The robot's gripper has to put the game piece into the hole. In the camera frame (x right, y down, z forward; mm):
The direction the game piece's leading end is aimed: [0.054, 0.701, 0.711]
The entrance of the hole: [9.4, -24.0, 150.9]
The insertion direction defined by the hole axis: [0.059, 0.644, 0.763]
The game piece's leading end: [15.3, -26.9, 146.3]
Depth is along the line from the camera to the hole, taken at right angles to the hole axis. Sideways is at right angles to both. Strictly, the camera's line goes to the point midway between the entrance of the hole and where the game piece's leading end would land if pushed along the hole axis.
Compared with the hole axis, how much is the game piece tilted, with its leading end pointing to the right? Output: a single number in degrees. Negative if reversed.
0
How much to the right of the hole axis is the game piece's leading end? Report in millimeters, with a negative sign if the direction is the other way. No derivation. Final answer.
6.2
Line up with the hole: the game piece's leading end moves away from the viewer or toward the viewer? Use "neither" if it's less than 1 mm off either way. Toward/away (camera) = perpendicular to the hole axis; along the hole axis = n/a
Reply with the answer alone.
neither
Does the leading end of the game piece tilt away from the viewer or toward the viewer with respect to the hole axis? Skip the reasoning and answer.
Toward
